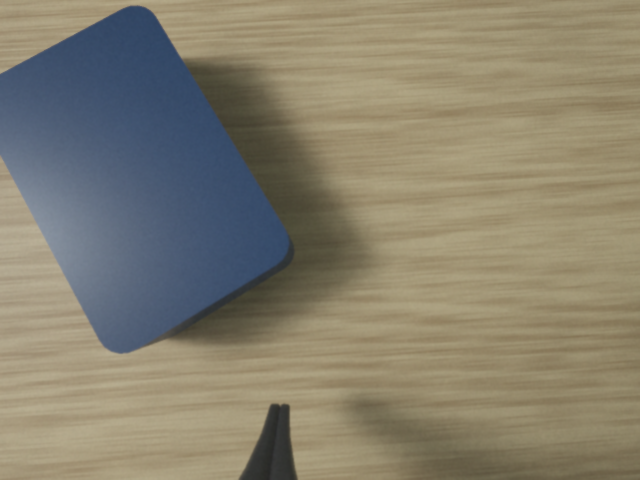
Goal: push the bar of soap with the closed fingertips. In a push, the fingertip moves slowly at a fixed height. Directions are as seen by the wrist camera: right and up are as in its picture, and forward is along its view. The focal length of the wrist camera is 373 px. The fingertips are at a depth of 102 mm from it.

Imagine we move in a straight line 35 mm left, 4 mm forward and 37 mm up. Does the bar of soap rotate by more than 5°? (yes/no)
yes

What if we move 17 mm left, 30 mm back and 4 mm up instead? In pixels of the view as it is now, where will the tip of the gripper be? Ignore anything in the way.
(174, 466)
